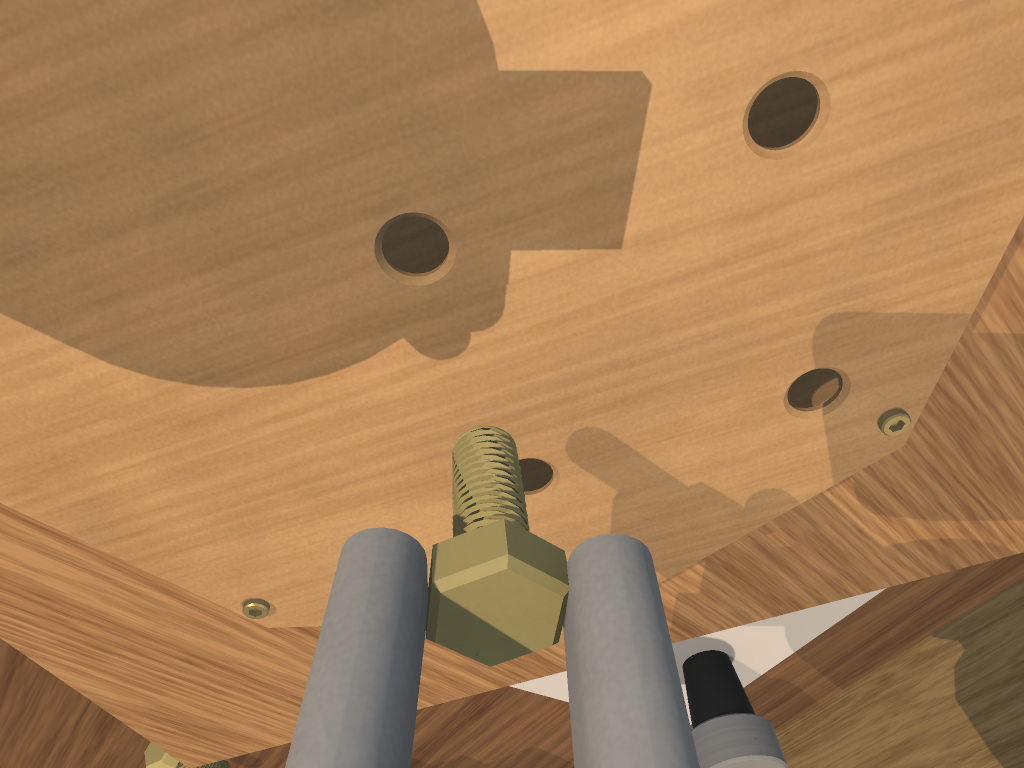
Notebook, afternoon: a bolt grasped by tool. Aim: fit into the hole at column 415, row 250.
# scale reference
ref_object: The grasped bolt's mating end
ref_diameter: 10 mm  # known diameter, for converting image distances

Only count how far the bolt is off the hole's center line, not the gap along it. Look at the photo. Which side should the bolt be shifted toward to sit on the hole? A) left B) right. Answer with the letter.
A
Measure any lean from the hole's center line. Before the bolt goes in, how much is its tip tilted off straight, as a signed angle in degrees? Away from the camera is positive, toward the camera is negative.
+7.6°
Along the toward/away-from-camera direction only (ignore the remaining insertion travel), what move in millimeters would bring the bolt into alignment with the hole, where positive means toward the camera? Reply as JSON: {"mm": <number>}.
{"mm": 21.2}
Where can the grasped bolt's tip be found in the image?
(484, 451)
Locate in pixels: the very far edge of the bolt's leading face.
(484, 476)
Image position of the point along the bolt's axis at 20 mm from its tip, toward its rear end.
(492, 544)
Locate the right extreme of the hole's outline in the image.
(449, 250)
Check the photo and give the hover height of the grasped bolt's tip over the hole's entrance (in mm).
23.3 mm
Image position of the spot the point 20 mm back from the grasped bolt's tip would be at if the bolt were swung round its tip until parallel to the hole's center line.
(492, 558)
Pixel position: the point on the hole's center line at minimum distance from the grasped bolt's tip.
(411, 334)
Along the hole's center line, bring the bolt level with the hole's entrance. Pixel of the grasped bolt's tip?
(478, 359)
